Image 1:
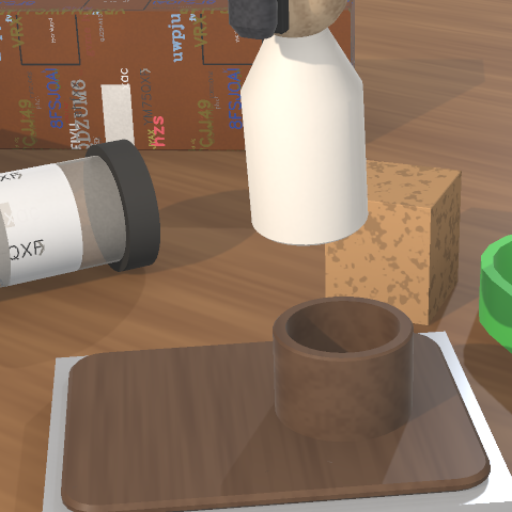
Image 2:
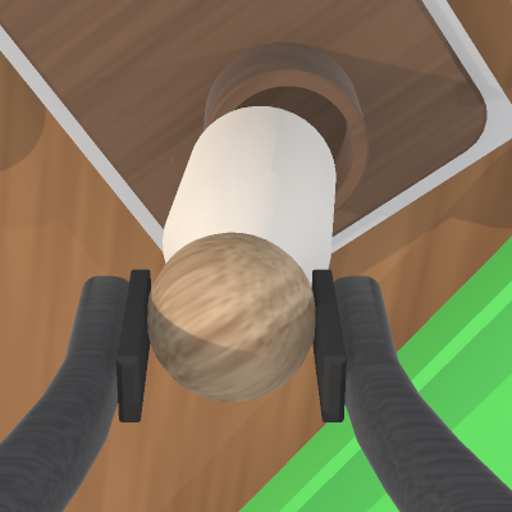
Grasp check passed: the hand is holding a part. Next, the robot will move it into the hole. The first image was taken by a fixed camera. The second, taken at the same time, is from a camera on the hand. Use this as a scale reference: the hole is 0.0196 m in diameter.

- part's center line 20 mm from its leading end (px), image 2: (248, 238)
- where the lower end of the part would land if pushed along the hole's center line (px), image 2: (258, 126)
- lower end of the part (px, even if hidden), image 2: (261, 176)
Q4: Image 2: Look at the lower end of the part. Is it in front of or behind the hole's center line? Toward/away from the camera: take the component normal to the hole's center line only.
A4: in front
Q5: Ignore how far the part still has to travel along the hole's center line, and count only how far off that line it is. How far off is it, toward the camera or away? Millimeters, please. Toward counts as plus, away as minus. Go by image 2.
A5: +4.3 mm
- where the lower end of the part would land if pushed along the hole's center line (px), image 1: (311, 330)
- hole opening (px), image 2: (285, 152)
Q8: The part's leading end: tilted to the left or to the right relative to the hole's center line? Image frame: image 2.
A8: right
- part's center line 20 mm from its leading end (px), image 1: (302, 106)
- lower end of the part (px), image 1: (309, 219)
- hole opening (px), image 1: (342, 325)
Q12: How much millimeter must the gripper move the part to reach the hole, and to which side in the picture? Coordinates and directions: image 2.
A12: 3.5 mm to the right
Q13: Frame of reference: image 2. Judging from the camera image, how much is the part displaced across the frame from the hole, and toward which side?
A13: 3.5 mm toward the left
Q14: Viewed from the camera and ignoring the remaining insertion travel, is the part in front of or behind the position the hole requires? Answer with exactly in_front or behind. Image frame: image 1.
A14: in_front
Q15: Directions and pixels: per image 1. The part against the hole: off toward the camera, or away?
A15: toward the camera
